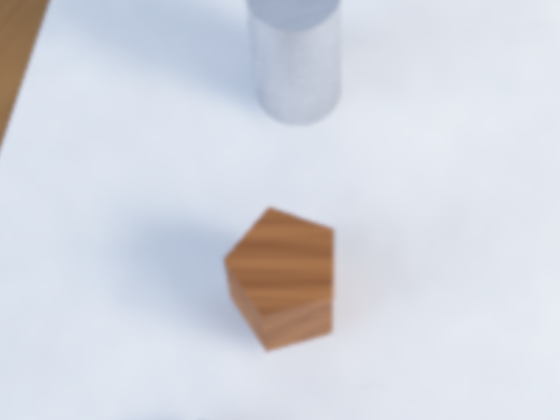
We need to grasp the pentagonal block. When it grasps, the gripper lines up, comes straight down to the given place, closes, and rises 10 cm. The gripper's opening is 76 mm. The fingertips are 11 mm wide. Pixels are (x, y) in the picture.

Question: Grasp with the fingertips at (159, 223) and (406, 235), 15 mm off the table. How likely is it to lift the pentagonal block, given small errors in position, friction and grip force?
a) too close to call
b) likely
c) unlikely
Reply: a
